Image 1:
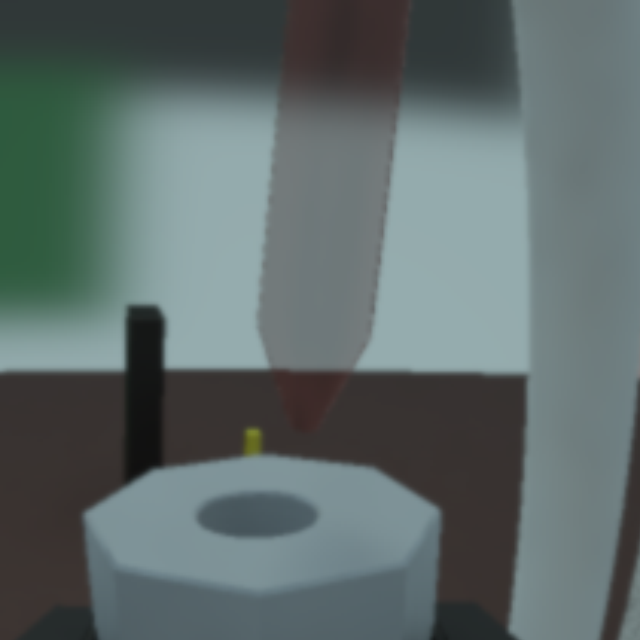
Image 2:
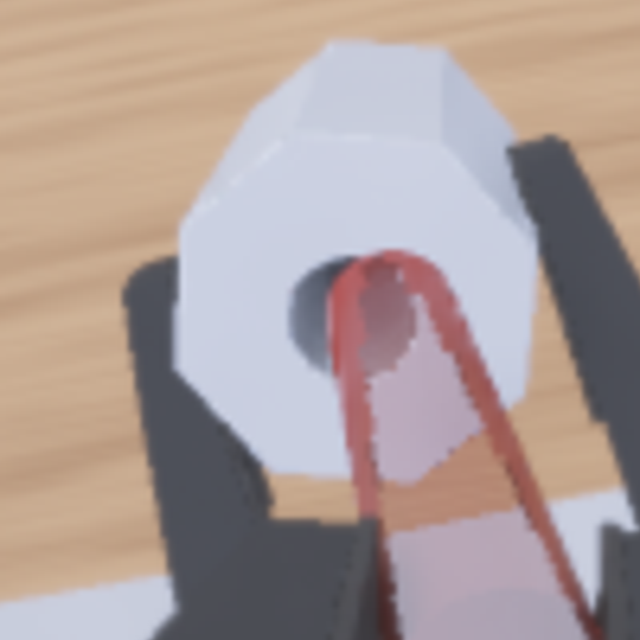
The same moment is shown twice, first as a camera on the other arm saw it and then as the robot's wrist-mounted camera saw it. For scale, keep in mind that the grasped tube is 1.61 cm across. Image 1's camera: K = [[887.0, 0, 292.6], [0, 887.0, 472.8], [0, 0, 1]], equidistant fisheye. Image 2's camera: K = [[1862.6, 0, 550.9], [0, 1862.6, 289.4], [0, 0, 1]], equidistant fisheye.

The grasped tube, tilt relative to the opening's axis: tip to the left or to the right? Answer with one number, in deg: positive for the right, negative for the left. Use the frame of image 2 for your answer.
-6

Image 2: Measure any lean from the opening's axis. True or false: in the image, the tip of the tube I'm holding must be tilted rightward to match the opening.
True

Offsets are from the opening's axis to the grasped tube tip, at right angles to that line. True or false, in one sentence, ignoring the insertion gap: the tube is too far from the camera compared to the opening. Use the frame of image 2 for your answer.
False, it is not too far from the camera.

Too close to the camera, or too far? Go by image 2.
Too close.
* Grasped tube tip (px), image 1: (303, 427)
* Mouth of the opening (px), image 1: (257, 512)
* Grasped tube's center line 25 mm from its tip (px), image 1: (322, 256)
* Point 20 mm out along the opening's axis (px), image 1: (254, 375)
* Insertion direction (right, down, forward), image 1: [0.00, 0.94, 0.33]
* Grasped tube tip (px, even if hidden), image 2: (383, 284)
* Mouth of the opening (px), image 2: (352, 320)
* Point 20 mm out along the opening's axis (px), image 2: (344, 364)
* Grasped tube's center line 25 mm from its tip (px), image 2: (399, 339)
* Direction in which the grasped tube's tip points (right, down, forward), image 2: [-0.16, -0.26, 0.95]
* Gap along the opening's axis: 10.8 mm
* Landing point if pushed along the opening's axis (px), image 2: (385, 263)
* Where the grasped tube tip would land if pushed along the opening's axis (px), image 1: (303, 496)
